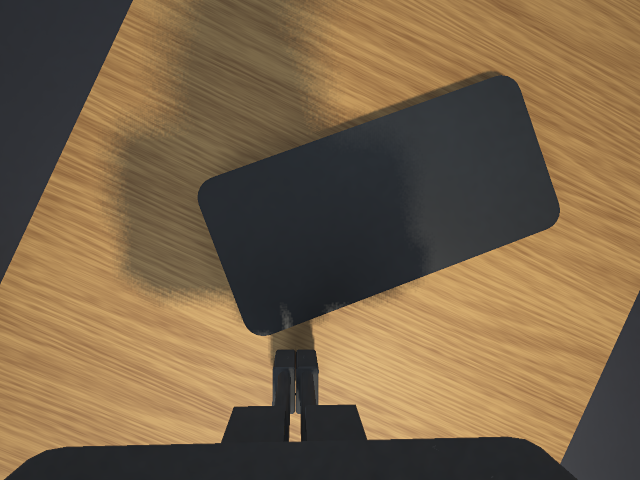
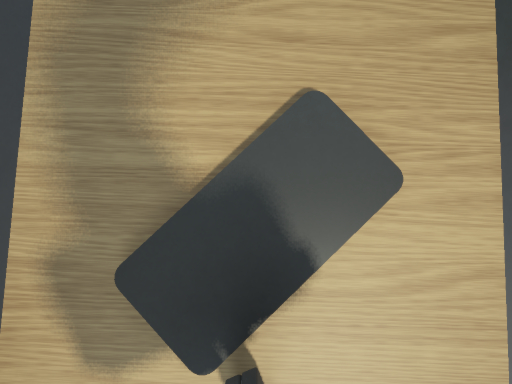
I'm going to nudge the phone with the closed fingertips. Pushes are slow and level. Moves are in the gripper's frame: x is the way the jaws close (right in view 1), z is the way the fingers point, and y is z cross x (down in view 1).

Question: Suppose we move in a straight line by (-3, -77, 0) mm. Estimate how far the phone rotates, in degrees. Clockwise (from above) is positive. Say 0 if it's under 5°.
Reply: 36

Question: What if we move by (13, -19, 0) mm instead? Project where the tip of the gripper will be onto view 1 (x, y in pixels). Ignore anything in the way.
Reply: (325, 326)

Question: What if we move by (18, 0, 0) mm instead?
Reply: (336, 369)

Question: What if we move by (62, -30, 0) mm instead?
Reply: (434, 301)
